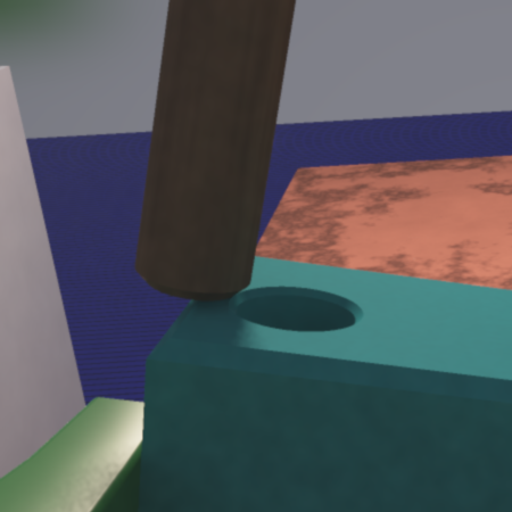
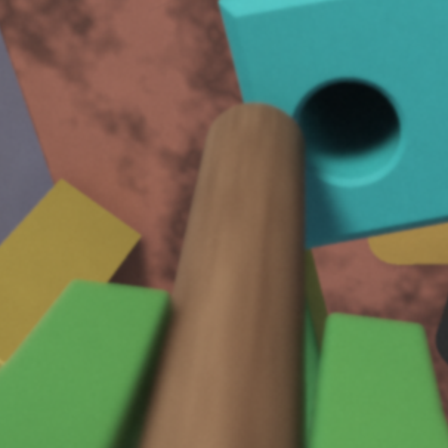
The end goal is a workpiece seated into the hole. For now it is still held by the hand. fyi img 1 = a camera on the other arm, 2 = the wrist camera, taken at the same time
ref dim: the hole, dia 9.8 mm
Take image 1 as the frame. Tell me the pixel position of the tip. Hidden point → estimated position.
[191, 285]
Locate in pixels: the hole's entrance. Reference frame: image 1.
[296, 308]
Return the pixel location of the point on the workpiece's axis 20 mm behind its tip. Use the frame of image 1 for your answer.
[226, 44]
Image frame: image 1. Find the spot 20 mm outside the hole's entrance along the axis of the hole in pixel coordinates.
[319, 67]
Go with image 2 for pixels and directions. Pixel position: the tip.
[255, 146]
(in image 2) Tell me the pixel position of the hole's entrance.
[348, 132]
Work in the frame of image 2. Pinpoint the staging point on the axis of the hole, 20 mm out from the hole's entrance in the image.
[339, 210]
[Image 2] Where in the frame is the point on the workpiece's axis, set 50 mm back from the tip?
[230, 387]
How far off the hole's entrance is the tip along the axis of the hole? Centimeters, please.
0.1 cm
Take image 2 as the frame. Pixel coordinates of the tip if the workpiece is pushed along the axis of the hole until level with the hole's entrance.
[256, 144]
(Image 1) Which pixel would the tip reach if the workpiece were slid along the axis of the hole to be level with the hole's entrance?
[191, 292]
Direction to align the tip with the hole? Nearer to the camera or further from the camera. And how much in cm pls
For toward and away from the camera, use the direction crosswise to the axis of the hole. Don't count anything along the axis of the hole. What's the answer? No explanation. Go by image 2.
Nearer, 0.3 cm
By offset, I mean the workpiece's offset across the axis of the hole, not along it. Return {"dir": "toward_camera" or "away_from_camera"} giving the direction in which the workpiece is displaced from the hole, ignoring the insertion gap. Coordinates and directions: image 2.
{"dir": "away_from_camera"}
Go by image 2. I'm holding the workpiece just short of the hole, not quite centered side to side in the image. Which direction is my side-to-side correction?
Rightward.
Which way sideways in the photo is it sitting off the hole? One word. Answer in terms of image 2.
left
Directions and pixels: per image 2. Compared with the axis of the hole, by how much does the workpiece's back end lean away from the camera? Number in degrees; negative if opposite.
-3
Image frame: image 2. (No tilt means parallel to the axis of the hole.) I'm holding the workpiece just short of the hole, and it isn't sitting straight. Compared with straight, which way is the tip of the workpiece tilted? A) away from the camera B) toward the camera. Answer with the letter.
A
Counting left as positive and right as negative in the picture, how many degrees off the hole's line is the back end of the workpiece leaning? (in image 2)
-3°
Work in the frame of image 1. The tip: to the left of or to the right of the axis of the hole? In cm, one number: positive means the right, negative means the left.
-0.9
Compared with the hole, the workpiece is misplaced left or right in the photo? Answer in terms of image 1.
Left
